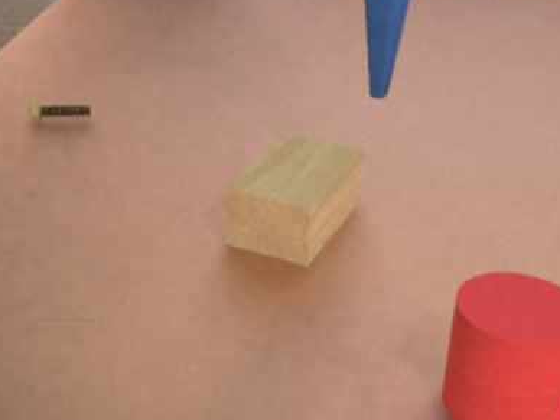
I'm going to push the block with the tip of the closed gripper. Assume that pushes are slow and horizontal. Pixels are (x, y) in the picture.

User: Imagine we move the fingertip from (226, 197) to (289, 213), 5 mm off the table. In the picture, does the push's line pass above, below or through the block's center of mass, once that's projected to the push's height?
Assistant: Through it

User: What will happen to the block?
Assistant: It slides along with almost no turn.
